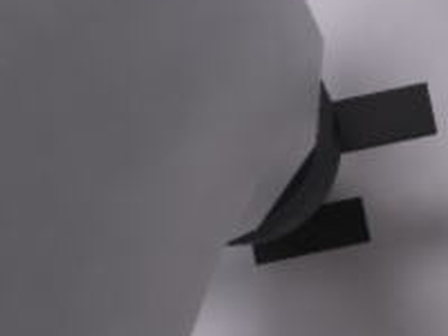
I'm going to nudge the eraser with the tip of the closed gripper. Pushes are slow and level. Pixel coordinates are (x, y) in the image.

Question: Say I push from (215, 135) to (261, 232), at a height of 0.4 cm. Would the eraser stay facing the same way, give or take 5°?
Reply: No.
